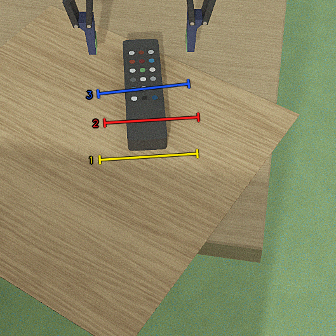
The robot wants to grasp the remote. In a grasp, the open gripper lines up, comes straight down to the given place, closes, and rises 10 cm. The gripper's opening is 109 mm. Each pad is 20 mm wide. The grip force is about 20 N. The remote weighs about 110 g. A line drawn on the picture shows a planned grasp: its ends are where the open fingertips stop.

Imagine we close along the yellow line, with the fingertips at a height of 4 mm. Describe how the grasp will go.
The fingers miss it, and close on air.
